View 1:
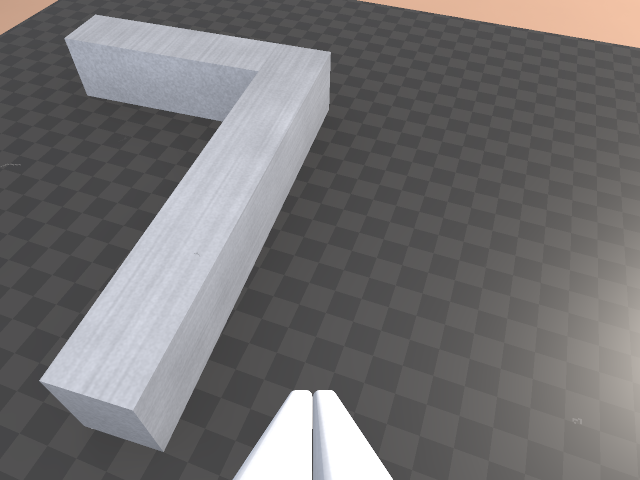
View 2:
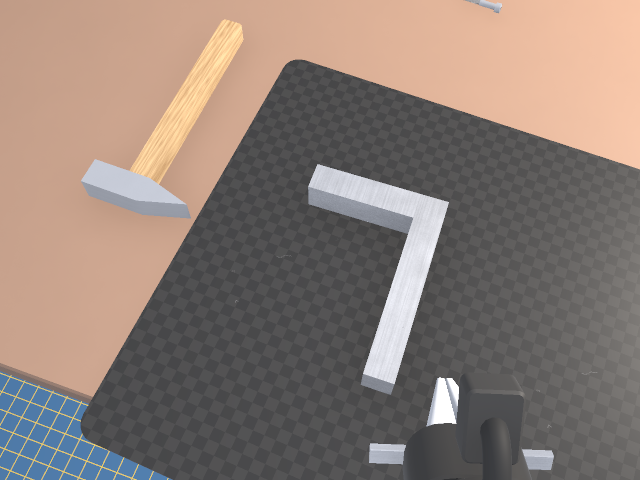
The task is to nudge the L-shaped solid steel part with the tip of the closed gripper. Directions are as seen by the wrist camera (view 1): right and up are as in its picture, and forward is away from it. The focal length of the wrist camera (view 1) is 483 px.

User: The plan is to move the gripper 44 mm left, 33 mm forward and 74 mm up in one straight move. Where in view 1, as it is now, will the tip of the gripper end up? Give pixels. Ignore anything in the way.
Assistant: (175, 135)

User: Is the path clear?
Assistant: No
